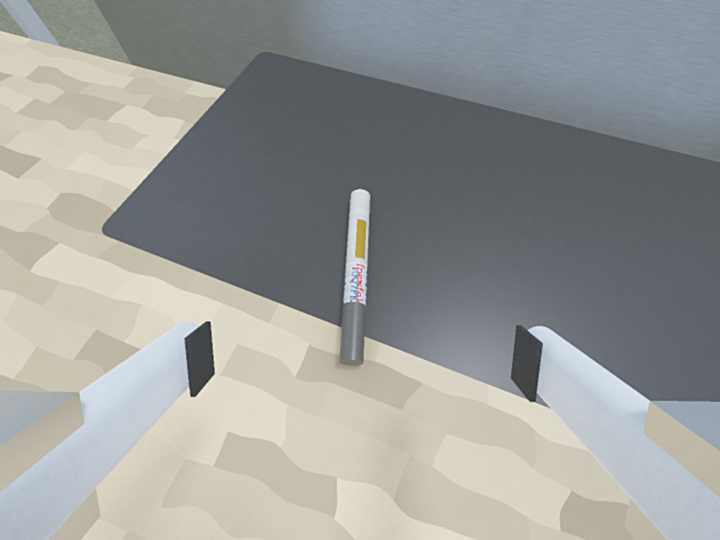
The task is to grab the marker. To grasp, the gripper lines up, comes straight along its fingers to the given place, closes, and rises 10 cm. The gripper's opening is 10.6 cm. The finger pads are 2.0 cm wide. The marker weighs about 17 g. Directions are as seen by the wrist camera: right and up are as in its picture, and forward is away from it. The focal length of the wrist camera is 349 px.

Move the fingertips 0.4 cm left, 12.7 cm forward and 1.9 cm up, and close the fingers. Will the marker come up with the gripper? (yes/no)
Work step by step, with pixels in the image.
Open fingertips: (282, 282) and (430, 284)
Their height above the table: 1.3 cm
Way in: clear.
The fingers overlap it by 1.2 cm from their tips.
Width at the pads: 1.5 cm
Once gripped, the pads press on it head-on.
Weight: about 17 g
Center of mass: (356, 269)
The pads can hold that.
Answer: yes
